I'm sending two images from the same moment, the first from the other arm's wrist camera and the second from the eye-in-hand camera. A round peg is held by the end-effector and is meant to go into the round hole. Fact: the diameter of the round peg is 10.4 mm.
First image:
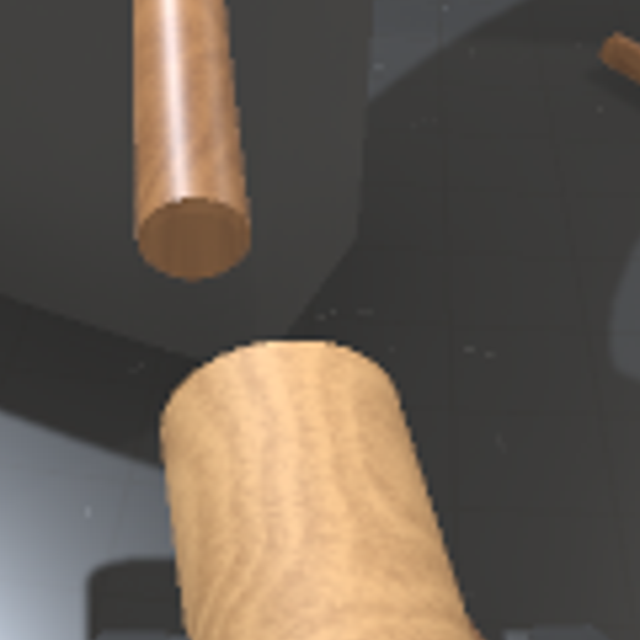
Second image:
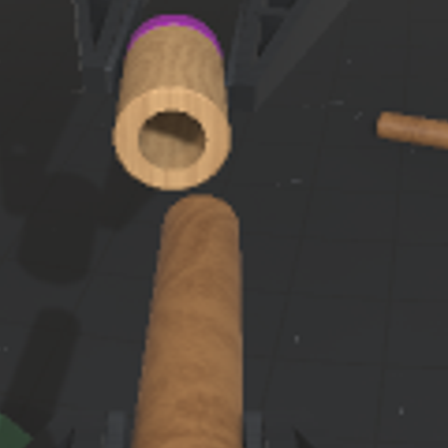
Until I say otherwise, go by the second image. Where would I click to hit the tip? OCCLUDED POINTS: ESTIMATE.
(201, 226)
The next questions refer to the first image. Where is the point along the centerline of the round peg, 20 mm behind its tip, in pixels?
(185, 112)
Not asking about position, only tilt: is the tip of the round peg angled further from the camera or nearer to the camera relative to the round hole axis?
further
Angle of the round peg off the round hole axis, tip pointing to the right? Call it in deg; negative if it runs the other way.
-3
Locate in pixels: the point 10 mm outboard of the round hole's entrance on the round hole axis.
(262, 339)
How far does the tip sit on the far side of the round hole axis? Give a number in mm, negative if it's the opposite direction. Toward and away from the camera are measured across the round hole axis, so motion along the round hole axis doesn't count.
+1.0
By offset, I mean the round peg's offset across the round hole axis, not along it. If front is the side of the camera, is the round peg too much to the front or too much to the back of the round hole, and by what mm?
Too much to the back, 1.0 mm.
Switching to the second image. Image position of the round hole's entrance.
(172, 140)
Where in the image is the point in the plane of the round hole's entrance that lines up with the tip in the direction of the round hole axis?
(198, 149)
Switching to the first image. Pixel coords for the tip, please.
(194, 246)
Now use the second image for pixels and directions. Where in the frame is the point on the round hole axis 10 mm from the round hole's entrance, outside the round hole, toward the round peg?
(171, 168)
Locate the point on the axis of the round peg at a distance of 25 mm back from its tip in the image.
(196, 313)
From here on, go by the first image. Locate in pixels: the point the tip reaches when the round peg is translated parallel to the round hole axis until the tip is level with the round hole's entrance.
(226, 440)
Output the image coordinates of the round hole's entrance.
(280, 422)
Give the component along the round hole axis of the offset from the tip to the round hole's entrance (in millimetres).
25.1
